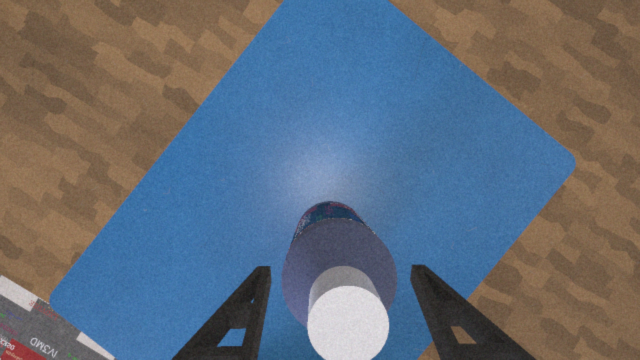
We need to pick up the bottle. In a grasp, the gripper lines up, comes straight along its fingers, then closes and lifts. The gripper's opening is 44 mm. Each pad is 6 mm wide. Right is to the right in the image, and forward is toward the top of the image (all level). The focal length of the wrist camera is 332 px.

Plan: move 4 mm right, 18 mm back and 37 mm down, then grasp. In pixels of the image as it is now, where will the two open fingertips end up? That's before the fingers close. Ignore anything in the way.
[293, 287] and [396, 286]

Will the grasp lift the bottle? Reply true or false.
true

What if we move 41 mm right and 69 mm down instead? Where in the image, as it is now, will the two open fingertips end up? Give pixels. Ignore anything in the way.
[369, 232] and [452, 231]

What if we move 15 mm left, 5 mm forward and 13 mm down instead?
[232, 247] and [357, 246]

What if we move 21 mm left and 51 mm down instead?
[241, 239] and [335, 238]
